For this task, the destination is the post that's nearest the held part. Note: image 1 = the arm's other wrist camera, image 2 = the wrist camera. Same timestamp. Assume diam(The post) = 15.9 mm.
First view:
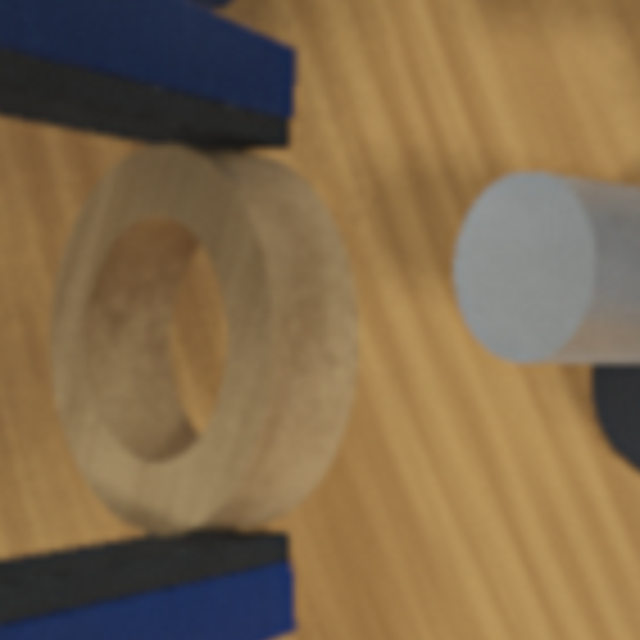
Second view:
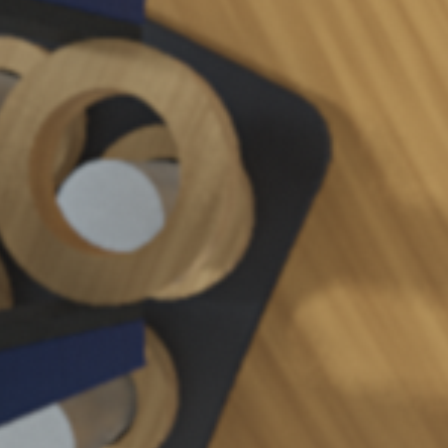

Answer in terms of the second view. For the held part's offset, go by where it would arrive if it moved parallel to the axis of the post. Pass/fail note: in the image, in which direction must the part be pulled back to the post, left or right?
Left
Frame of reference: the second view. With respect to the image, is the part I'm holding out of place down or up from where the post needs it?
up
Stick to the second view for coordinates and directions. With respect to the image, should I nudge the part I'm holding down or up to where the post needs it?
down
